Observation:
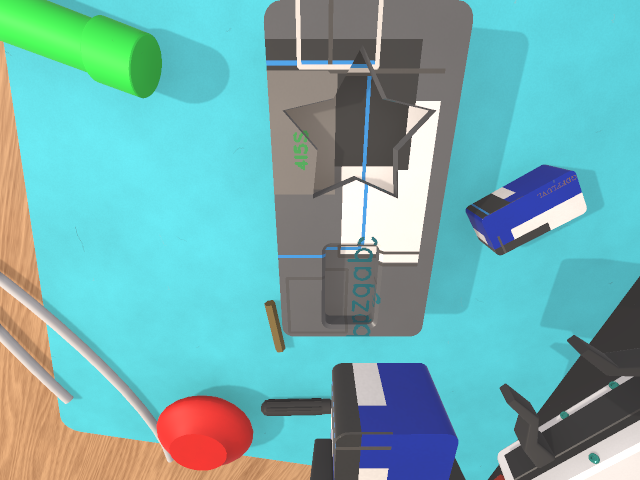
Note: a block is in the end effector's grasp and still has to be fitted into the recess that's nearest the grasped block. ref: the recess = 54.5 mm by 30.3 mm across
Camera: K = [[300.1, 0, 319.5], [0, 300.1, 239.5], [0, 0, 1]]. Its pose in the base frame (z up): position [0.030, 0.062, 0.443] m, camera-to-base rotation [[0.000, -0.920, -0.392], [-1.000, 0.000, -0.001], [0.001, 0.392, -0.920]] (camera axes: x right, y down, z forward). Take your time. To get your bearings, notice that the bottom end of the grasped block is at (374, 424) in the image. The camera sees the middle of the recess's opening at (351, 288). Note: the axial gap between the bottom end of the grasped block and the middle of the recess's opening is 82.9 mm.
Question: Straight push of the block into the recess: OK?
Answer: Yes. It's lined up and straight, so guide it straight in.

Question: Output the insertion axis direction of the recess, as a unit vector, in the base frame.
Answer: [0.00, 0.00, -1.00]

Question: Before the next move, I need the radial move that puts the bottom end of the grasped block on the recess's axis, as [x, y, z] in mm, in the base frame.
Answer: [-0.4, -0.3, 0.0]

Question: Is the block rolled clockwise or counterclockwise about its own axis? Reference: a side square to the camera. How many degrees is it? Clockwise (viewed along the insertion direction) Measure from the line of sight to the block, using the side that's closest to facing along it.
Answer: Clockwise, 11 deg

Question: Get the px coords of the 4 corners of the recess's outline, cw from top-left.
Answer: (325, 246), (380, 246), (373, 326), (324, 326)

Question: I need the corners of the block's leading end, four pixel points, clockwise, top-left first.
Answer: (332, 362), (429, 362), (408, 474), (329, 474)

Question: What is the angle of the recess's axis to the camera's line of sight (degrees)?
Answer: 33 deg

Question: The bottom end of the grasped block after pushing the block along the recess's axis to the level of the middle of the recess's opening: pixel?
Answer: (350, 288)

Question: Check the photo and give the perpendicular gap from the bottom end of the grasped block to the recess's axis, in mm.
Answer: 0.5 mm
